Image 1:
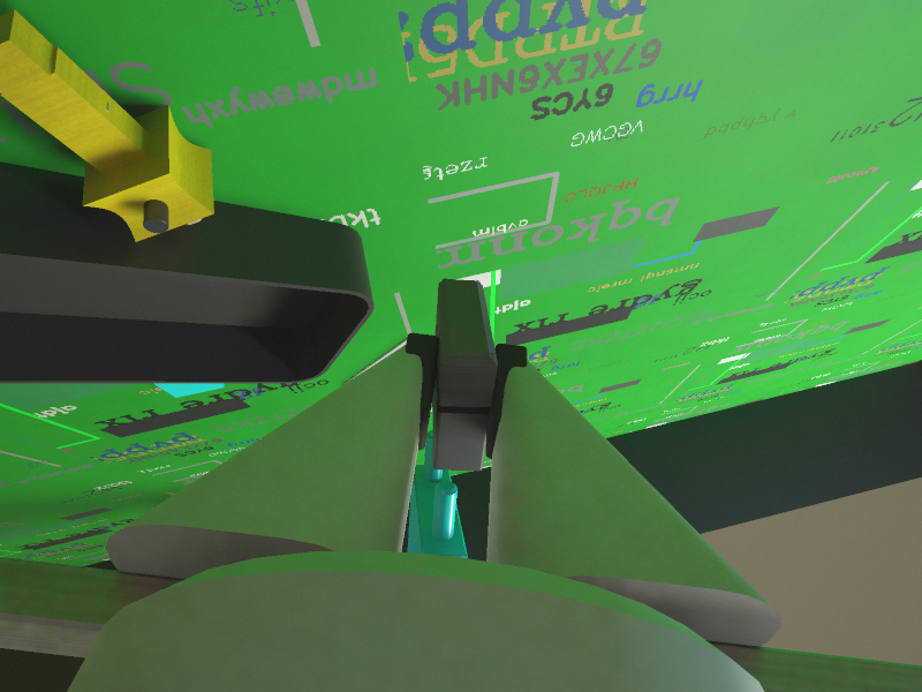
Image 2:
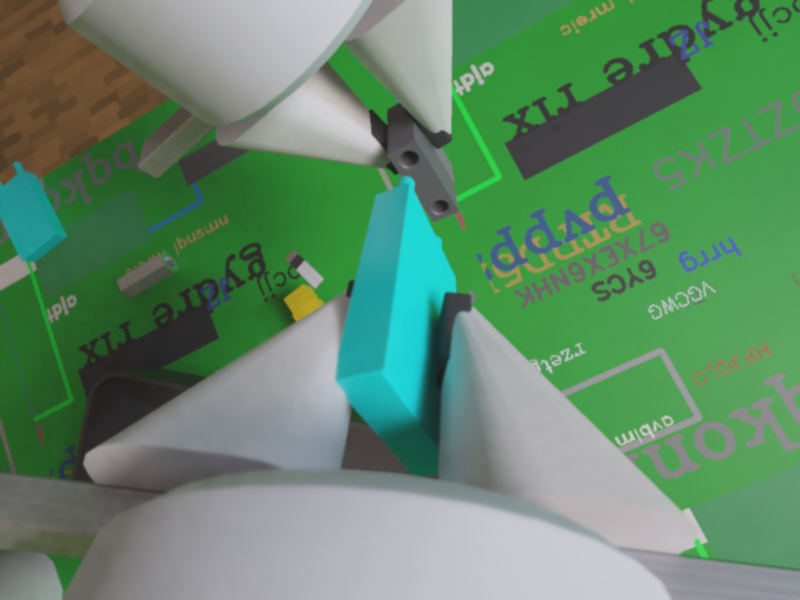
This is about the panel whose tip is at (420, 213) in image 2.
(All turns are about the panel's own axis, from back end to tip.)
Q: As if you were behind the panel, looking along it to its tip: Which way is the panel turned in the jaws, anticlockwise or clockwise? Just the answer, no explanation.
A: anticlockwise

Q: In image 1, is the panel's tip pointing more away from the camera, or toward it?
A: toward
